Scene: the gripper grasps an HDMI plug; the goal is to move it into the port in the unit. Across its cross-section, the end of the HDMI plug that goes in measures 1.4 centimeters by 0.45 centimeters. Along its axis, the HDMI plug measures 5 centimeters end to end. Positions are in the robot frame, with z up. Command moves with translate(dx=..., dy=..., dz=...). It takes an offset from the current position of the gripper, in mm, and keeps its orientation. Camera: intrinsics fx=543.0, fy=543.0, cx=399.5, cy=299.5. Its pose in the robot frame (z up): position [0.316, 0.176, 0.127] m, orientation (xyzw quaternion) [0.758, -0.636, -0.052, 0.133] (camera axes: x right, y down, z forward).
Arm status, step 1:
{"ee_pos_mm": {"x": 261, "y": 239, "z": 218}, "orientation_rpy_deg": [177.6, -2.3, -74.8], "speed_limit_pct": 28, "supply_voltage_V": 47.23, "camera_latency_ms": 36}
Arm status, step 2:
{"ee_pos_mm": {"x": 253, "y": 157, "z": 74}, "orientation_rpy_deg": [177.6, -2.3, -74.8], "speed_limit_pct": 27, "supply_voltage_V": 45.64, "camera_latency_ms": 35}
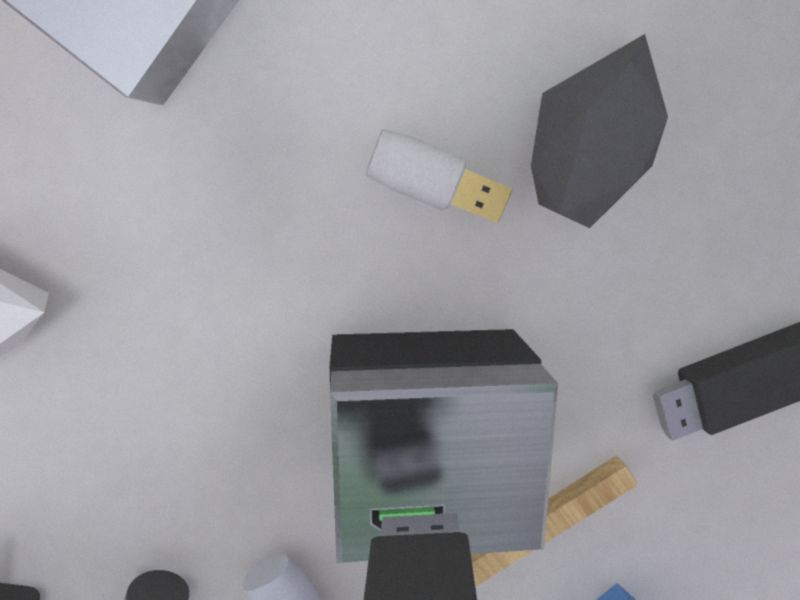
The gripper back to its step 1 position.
translate(dx=8, dy=82, dz=144)
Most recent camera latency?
35 ms
